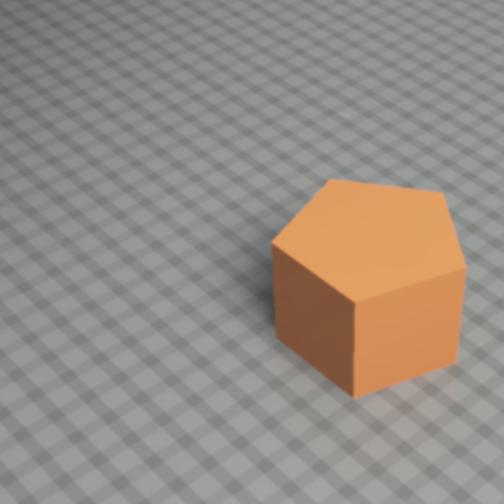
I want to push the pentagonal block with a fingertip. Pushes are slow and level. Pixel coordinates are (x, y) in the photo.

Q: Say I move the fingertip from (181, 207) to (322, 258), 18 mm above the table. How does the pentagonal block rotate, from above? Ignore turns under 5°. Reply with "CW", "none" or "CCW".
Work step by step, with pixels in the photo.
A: In the photo, it goes mostly right.
The center of mass is at (371, 284). Projected to the push's height, it's at (372, 277).
The push's line passes through the center of mass.
Pushing right, through the center of mass, slides it with almost no turn.
Answer: none
